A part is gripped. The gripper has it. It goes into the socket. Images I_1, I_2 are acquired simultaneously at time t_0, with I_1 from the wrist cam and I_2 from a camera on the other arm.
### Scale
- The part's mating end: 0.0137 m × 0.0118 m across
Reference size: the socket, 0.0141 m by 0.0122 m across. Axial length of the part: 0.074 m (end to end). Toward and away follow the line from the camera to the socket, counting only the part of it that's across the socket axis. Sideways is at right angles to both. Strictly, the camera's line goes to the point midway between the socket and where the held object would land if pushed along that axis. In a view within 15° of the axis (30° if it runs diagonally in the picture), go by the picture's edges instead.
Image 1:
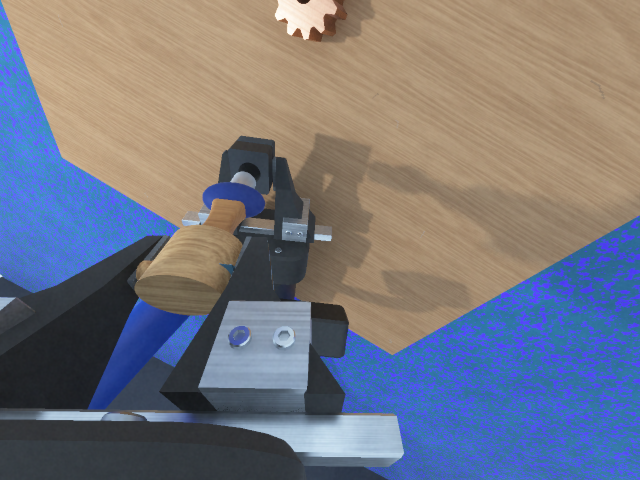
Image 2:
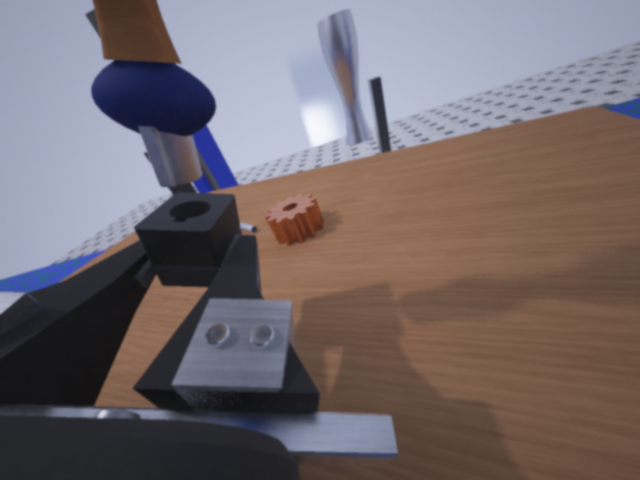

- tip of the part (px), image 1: (244, 181)
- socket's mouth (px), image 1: (249, 173)
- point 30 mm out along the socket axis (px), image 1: (234, 200)
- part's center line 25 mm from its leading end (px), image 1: (230, 207)
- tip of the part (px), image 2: (180, 177)
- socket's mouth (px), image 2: (190, 209)
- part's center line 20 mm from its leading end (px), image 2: (156, 98)
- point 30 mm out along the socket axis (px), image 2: (156, 100)
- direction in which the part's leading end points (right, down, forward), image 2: [-0.04, 0.82, 0.57]
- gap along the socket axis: 10 mm
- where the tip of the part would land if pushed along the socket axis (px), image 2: (190, 209)
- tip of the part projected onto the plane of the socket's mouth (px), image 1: (249, 173)
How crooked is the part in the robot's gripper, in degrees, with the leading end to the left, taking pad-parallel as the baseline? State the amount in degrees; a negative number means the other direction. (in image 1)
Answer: 0.0
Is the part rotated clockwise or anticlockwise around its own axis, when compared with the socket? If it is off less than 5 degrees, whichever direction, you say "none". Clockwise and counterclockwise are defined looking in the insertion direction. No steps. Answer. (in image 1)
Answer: none
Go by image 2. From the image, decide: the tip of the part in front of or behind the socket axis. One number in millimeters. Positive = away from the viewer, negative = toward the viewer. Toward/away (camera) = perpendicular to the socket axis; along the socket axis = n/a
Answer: 0
